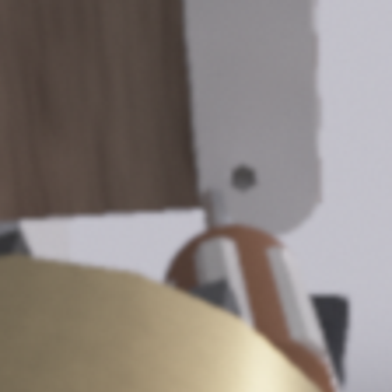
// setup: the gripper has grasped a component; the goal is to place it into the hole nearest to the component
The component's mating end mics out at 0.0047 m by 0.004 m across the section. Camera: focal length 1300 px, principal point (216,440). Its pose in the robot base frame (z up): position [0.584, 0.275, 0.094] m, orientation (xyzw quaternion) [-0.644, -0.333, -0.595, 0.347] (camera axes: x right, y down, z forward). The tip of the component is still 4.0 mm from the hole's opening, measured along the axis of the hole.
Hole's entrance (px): (243,178)
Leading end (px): (212,197)
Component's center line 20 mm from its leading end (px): (221,242)
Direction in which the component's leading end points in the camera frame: [-0.08, -0.53, 0.84]
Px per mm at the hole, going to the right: 5.4
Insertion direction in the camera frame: [0.02, -0.54, 0.84]
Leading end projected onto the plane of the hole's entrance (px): (212,189)
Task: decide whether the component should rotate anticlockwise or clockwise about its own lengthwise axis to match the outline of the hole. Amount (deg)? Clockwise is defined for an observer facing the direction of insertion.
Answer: Unclear from this view: probably between 26° clockwise and 8° anticlockwise. A closer look or another angle would help.
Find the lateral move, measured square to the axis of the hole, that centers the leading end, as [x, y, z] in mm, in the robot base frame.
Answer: [-1.9, 0.0, 5.8]
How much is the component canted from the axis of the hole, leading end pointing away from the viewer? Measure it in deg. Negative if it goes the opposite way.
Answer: 0
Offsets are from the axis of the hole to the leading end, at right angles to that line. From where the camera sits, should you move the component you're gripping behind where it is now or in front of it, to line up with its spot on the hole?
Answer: In front
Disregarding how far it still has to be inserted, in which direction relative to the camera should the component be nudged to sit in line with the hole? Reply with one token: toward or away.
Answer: toward
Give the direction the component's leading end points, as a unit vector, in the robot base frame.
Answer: [-0.01, 1.00, -0.10]
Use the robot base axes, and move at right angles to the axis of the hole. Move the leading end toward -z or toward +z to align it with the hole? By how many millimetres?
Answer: +z, 5.8 mm
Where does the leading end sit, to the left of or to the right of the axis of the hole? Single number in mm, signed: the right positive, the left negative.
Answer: -5.6
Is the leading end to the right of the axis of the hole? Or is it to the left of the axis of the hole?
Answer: Left
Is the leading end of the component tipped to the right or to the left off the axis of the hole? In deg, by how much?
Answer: Left, 6°
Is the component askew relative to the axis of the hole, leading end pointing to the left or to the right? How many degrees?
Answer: Left, 6°
